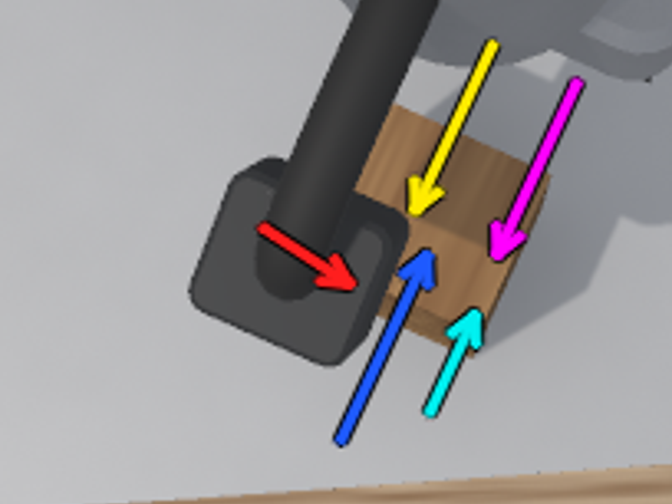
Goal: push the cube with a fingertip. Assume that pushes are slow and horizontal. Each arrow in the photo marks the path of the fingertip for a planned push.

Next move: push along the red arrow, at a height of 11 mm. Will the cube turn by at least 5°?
Yes.
